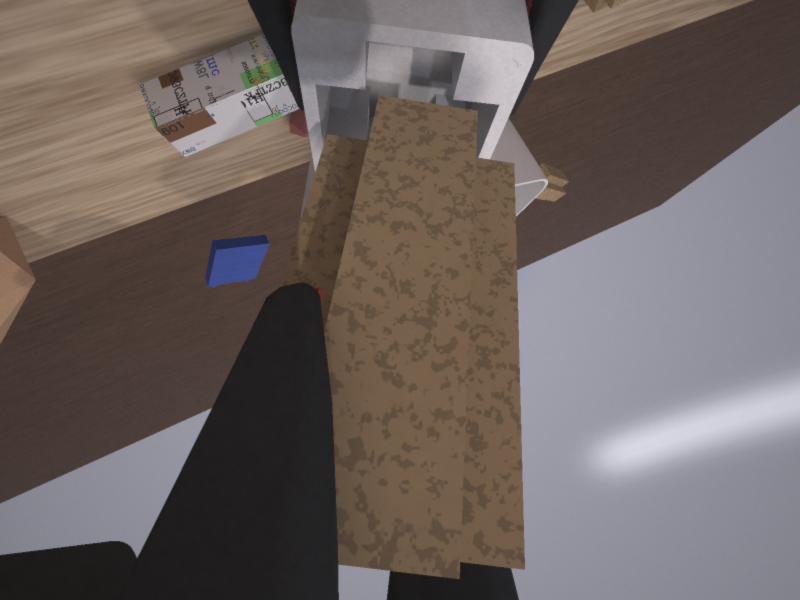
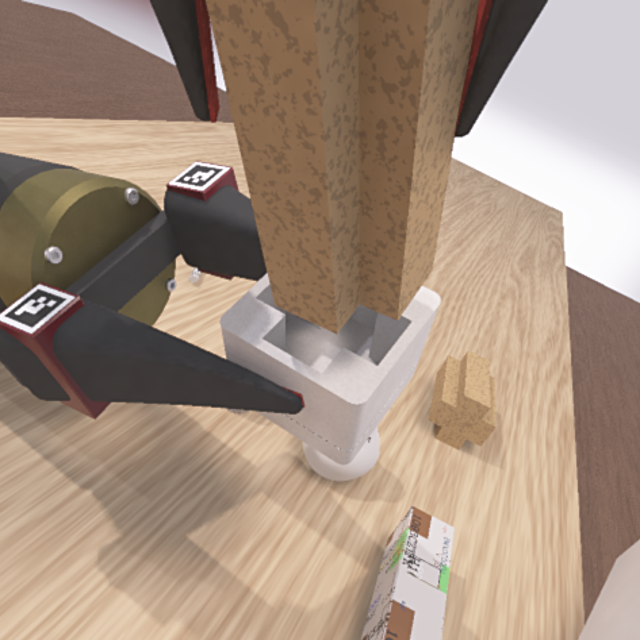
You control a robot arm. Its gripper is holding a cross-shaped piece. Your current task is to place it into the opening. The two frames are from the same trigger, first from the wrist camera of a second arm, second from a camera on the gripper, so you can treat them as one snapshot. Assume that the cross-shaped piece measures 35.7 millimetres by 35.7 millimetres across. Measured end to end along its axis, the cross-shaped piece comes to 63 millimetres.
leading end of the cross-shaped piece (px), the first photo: (416, 180)
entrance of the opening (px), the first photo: (405, 129)
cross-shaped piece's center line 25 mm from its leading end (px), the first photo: (402, 285)
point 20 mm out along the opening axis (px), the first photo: (403, 205)
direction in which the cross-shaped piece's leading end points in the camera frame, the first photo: [0.11, -0.88, 0.46]
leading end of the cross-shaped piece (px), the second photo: (346, 266)
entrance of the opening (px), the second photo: (333, 309)
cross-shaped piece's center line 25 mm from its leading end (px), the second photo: (343, 173)
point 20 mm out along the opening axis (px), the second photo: (340, 247)
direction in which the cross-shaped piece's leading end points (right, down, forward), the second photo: [0.08, 0.49, 0.87]
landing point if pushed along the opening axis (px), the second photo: (341, 304)
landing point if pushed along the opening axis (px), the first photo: (416, 133)

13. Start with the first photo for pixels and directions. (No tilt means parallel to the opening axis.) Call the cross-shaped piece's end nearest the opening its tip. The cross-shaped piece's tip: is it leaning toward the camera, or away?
away

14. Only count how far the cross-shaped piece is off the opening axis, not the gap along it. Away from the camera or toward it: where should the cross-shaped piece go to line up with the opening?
Toward it

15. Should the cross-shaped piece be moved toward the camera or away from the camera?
toward the camera

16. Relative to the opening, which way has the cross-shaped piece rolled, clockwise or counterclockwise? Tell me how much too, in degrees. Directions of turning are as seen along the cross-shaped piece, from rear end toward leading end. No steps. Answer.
1° counterclockwise

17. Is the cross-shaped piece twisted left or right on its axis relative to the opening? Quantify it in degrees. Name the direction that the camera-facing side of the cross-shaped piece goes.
1° left

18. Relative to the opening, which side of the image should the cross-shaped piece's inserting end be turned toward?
Left

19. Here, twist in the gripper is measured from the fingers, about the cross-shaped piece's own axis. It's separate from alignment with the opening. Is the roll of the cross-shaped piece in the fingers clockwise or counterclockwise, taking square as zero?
clockwise

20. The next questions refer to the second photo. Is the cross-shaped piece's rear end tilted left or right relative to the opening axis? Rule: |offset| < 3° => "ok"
left
